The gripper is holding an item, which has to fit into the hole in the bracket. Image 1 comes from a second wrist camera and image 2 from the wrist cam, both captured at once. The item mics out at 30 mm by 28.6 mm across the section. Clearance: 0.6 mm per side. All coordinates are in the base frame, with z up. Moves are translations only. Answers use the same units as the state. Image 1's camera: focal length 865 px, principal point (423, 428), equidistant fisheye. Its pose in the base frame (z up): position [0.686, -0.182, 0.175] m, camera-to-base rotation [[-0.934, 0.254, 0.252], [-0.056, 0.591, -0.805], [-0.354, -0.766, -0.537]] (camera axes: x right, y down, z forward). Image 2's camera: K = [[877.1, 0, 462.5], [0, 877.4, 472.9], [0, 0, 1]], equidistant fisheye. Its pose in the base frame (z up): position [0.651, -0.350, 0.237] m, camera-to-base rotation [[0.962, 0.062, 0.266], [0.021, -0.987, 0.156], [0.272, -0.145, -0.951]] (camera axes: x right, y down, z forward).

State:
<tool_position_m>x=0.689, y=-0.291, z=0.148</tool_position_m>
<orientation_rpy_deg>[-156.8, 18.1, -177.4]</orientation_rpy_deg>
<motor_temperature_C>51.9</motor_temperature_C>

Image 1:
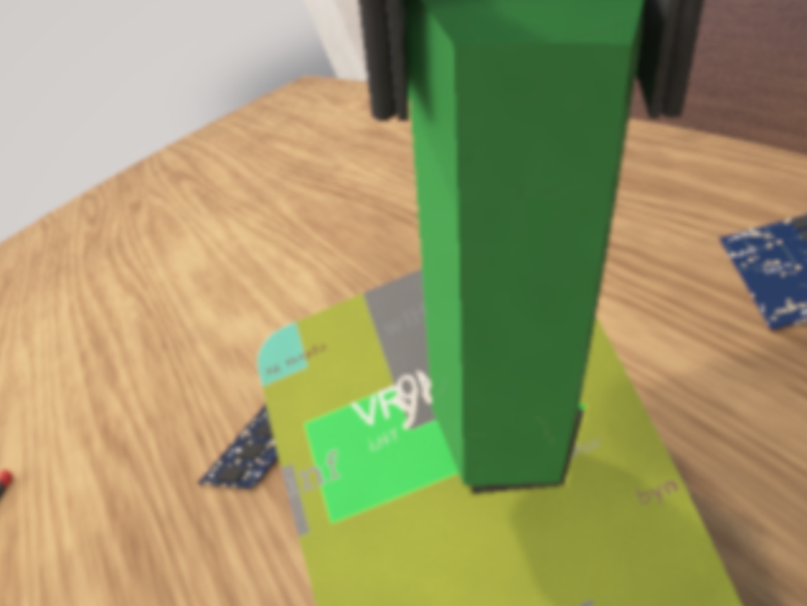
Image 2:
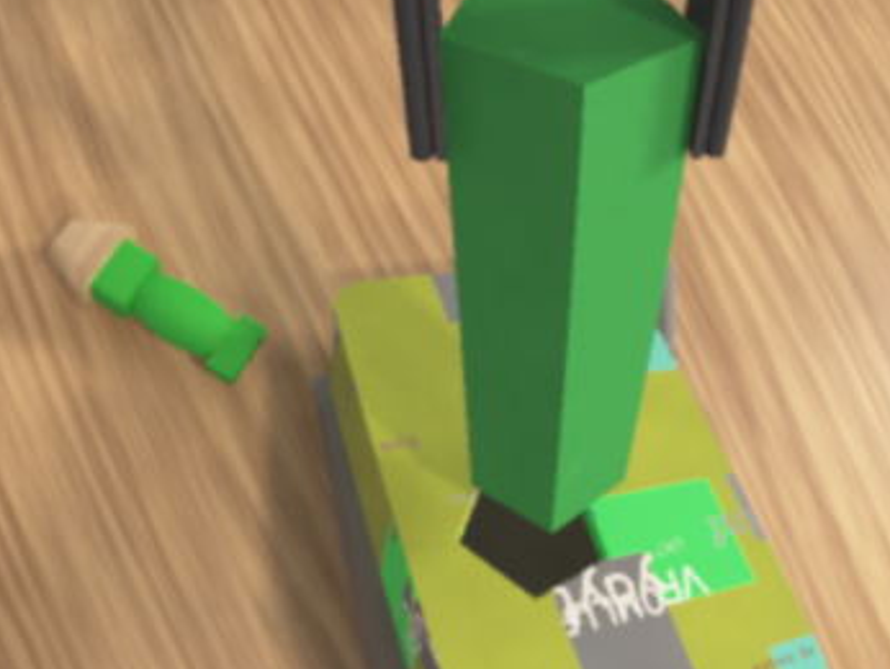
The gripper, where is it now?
x=0.689, y=-0.291, z=0.148
